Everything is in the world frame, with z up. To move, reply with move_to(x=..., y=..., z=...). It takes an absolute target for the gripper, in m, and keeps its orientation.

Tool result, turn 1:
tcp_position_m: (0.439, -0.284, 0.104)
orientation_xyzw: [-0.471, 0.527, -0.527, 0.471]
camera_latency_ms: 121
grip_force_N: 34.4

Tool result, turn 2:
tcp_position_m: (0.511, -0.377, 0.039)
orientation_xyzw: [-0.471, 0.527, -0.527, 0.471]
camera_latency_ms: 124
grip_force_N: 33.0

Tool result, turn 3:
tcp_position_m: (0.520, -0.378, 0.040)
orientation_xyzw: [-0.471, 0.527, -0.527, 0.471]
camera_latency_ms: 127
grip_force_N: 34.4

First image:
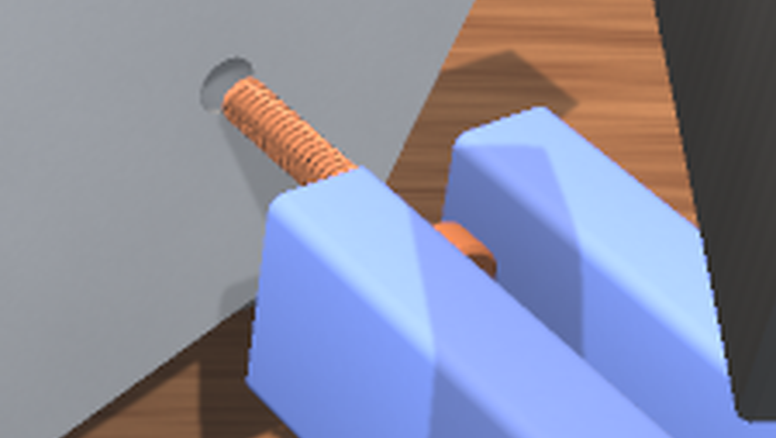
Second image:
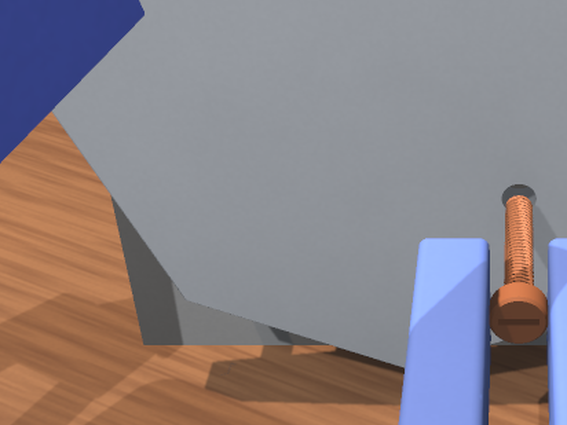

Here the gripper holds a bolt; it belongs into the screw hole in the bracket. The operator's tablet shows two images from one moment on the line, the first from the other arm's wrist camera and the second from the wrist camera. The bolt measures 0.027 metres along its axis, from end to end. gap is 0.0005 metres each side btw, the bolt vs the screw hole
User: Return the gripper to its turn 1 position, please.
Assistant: move_to(x=0.439, y=-0.284, z=0.104)
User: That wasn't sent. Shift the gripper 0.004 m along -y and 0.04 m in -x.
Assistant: move_to(x=0.480, y=-0.382, z=0.040)
